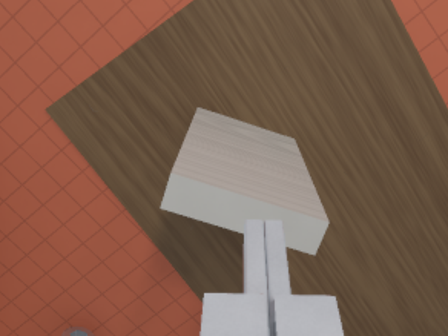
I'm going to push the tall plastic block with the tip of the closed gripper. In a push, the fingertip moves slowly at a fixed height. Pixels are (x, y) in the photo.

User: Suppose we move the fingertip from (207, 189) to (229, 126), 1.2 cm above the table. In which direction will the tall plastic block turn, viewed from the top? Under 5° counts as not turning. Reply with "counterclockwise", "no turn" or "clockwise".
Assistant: clockwise
